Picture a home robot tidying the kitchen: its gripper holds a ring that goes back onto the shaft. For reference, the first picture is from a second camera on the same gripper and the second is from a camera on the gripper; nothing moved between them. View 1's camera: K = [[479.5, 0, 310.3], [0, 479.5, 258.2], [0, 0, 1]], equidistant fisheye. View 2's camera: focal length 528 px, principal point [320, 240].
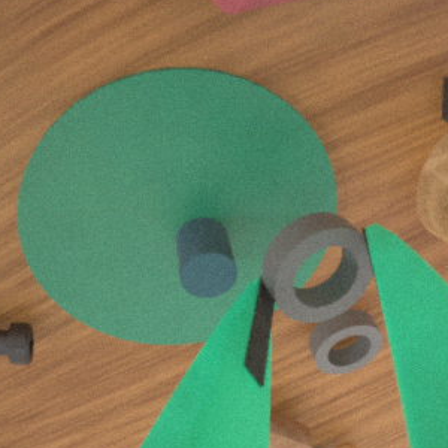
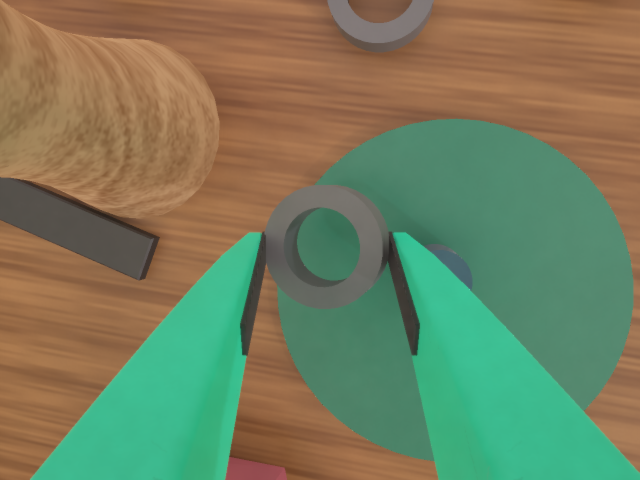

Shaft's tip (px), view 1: [209, 276]
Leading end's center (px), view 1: [311, 259]
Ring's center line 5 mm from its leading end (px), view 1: [319, 268]
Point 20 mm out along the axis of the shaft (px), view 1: [218, 324]
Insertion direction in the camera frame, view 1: [-0.29, -0.61, 0.74]
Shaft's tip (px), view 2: [439, 281]
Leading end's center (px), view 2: [332, 243]
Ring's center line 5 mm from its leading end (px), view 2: [326, 245]
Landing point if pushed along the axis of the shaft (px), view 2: [334, 241]
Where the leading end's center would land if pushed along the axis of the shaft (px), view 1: [306, 248]
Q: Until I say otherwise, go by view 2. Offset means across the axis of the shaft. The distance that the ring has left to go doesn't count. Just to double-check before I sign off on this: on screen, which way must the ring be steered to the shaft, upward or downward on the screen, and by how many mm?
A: Downward, 10.5 mm
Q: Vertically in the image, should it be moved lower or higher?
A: Lower
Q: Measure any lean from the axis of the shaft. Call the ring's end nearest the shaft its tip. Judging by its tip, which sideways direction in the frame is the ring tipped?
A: Right
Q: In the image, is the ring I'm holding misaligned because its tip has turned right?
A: Yes
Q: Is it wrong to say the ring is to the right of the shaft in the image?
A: Yes
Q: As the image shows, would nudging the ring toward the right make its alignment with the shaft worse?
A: No
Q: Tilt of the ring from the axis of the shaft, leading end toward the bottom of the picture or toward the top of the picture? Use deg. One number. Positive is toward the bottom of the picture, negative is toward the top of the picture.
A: -1.2
